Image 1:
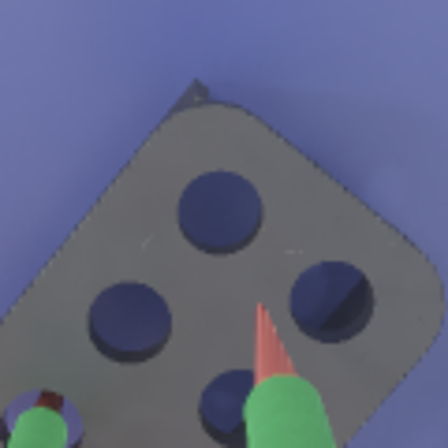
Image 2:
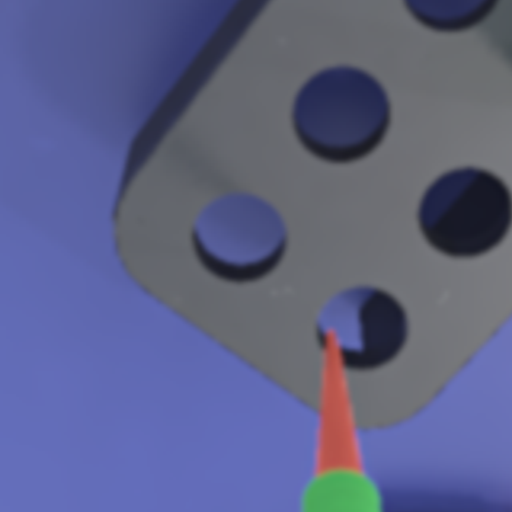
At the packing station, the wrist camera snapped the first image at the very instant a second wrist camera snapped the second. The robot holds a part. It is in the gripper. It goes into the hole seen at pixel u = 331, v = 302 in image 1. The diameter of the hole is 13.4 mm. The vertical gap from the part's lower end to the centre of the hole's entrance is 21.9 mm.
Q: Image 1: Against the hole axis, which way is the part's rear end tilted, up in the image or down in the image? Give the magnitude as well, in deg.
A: 0 degrees
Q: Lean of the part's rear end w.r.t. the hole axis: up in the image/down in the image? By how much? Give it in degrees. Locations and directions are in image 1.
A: 0 degrees
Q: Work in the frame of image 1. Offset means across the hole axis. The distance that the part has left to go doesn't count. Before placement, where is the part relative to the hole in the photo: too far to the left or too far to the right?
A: It's too far to the left.
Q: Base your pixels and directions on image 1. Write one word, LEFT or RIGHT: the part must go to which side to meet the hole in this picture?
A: RIGHT
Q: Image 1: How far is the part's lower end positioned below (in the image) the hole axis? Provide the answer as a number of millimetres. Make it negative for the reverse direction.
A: -4.8
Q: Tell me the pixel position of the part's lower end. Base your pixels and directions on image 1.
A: [260, 308]
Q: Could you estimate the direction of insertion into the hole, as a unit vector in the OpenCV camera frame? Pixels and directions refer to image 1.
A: [0.00, -0.16, 0.99]
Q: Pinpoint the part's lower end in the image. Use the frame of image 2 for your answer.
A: [331, 334]
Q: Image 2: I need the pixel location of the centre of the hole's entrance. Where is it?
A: [239, 238]
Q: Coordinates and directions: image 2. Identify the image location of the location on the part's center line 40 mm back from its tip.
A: [339, 488]
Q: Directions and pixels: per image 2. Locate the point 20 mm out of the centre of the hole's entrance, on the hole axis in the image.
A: [236, 295]
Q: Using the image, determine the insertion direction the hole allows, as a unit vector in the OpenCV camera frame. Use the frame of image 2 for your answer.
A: [0.02, -0.52, 0.85]
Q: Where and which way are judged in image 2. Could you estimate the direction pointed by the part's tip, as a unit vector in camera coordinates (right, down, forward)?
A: [0.02, -0.52, 0.85]
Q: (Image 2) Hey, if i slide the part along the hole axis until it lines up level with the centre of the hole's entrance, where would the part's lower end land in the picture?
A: [327, 269]
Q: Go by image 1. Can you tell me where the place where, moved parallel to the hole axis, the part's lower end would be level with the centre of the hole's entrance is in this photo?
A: [252, 272]
